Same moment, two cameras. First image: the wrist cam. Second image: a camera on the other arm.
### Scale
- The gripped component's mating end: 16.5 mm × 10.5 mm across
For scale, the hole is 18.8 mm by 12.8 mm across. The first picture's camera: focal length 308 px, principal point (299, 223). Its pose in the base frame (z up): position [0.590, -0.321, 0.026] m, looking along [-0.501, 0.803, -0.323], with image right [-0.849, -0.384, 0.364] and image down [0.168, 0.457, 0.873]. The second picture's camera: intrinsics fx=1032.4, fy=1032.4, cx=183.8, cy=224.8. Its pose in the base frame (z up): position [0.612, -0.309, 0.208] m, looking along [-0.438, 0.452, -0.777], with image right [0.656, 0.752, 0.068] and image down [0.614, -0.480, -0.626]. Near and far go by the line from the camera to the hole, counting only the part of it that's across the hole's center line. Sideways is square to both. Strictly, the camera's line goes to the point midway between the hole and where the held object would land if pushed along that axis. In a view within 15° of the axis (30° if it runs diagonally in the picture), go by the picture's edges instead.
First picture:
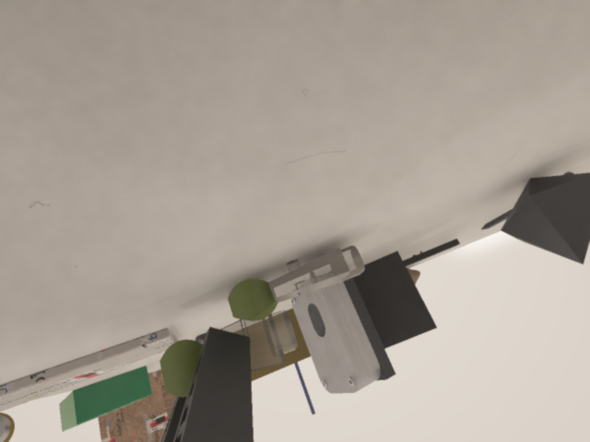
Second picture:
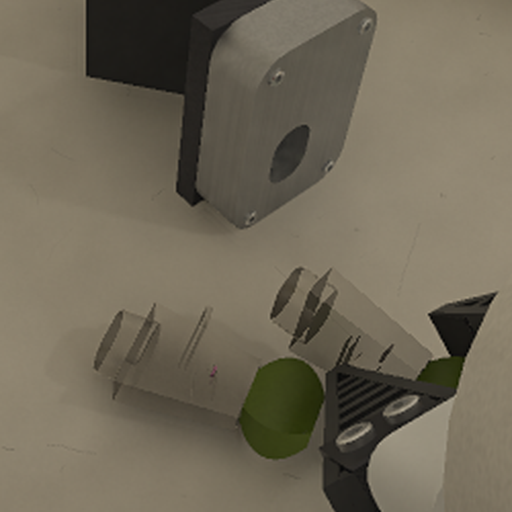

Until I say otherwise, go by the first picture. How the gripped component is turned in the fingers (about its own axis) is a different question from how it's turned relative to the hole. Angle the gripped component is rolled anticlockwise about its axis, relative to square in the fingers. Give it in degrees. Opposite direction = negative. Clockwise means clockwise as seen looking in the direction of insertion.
-19
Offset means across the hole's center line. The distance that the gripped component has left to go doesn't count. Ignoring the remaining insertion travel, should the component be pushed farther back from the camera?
Yes.
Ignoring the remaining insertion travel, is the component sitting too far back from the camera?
No.
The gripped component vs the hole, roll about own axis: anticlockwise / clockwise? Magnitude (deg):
Clockwise, 3 degrees
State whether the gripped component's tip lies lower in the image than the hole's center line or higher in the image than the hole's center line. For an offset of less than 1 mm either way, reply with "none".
none
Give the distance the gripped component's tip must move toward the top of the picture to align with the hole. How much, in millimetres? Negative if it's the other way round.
-0.6
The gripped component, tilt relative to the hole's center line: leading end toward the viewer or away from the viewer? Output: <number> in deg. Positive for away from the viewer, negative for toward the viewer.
-10
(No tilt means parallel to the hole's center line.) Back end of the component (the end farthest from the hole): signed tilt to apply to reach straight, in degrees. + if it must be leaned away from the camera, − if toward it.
-10°
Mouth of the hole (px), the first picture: (316, 319)
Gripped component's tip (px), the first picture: (290, 328)
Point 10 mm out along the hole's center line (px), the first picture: (300, 326)
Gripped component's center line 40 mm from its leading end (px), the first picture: (191, 364)
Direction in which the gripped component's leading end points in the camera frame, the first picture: [0.91, -0.22, 0.35]
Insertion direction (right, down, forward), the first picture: [0.85, -0.17, 0.50]
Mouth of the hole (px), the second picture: (289, 154)
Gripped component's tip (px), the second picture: (285, 293)
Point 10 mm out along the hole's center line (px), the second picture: (318, 178)
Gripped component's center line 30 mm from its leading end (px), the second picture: (399, 372)
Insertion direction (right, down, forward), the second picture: [-0.66, -0.61, 0.44]
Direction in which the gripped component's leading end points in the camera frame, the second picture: [-0.77, -0.54, 0.33]
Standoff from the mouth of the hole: 29.5 mm
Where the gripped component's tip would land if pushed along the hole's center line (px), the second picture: (197, 212)
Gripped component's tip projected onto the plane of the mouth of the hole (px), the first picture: (344, 307)
